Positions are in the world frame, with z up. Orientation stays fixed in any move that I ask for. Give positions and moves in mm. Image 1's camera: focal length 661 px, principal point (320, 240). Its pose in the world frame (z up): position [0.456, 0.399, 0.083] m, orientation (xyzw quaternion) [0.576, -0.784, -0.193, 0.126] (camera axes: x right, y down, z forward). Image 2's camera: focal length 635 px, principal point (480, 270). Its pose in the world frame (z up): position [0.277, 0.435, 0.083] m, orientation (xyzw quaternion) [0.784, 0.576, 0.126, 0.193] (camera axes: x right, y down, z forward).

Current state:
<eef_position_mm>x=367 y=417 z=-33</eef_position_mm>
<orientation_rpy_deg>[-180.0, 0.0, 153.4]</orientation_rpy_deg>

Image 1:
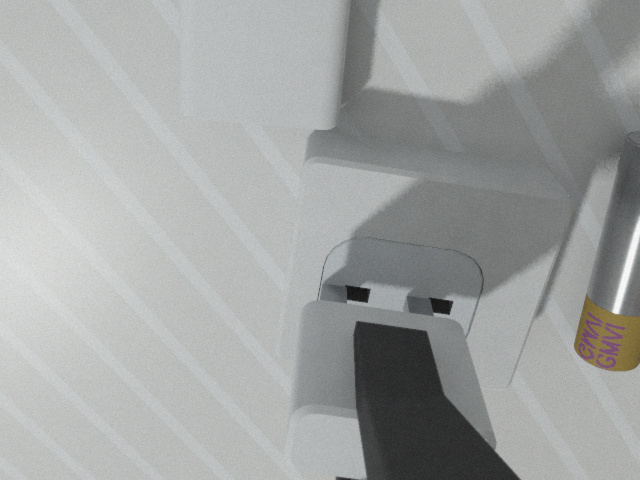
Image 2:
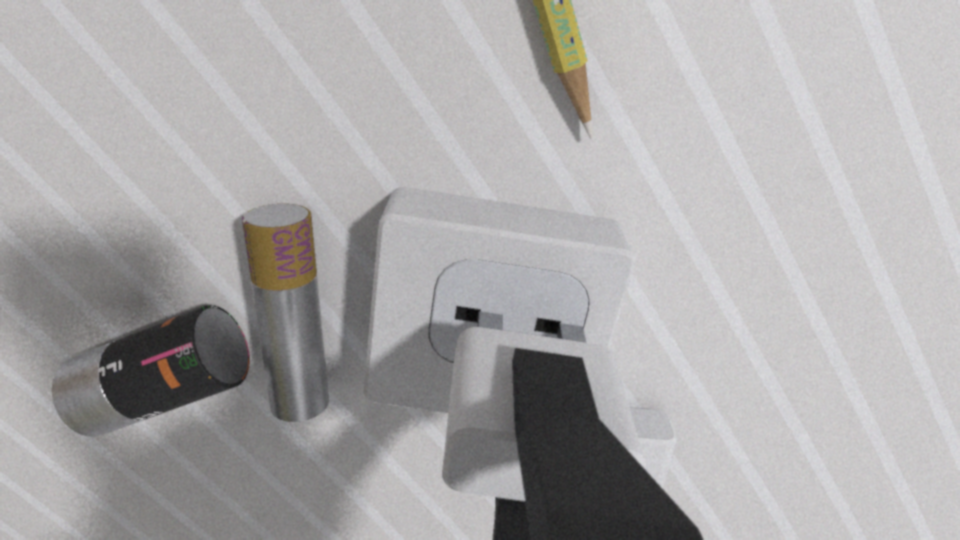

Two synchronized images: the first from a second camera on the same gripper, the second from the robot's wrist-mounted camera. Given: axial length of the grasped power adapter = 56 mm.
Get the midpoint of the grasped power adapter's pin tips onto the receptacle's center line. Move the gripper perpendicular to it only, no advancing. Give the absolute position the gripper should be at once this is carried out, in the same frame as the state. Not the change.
x=364 y=412 z=-33
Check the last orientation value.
[-180.0, 0.0, 153.4]
